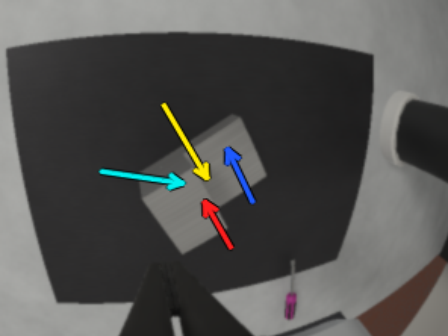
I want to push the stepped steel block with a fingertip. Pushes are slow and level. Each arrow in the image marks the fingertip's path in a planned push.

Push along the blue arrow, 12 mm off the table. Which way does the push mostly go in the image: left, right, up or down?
up

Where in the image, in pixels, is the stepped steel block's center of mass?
(196, 187)

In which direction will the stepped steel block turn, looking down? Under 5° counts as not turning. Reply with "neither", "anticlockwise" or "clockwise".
anticlockwise
